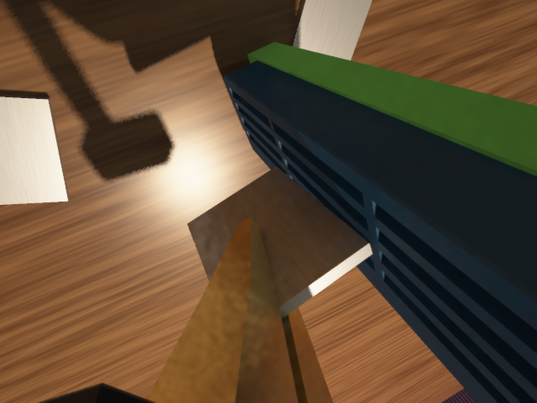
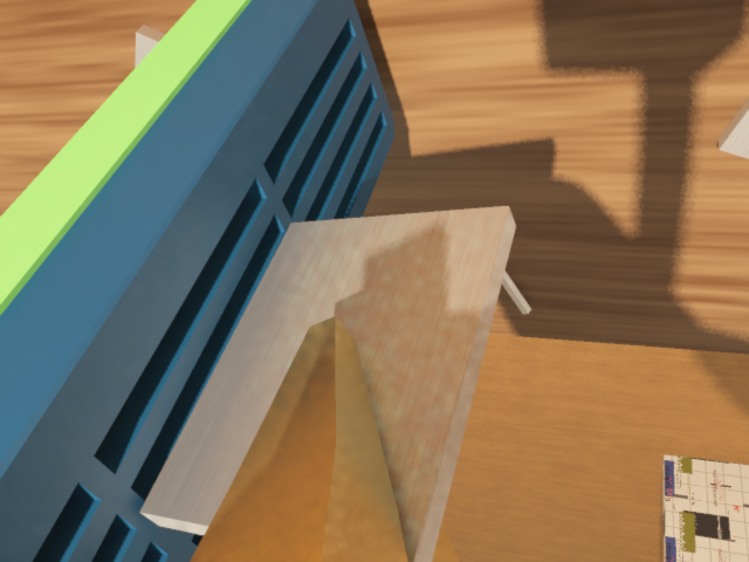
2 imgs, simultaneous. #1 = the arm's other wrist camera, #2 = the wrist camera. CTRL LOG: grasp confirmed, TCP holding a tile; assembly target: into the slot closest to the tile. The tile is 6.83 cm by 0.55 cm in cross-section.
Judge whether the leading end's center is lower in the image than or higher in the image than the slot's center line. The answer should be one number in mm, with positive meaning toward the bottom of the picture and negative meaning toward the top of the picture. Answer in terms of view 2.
3
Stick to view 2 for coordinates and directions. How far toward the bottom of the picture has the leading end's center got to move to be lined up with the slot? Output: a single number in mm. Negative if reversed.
-3
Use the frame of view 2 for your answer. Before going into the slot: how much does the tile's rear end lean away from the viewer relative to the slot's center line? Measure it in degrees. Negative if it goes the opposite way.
-5
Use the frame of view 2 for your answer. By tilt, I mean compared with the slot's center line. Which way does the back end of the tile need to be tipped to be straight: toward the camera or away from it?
The back end needs to be tipped away from the camera.
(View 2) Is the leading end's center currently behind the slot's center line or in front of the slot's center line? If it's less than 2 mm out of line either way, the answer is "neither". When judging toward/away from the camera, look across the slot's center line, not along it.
neither
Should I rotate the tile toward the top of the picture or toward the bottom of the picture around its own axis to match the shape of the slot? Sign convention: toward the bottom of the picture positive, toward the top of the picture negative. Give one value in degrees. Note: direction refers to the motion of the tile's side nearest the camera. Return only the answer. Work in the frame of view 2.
-2
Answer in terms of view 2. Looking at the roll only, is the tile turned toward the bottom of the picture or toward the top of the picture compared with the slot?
down
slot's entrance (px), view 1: (319, 196)
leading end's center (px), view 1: (314, 200)
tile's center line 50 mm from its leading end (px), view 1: (209, 271)
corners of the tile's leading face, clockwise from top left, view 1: (276, 166), (369, 242), (373, 253), (280, 174)
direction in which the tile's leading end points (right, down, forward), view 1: [0.83, -0.55, 0.12]
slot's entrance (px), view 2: (221, 337)
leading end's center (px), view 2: (233, 354)
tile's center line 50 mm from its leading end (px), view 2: (469, 363)
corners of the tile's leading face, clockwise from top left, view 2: (290, 223), (301, 239), (158, 525), (138, 512)
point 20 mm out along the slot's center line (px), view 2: (307, 339)
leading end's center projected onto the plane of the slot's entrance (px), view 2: (219, 353)
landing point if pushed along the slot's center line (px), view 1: (321, 196)
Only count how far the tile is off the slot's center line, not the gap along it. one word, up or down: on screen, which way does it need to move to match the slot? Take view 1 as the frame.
up
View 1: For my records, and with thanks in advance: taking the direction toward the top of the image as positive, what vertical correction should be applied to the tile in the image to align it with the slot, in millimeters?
+1 mm
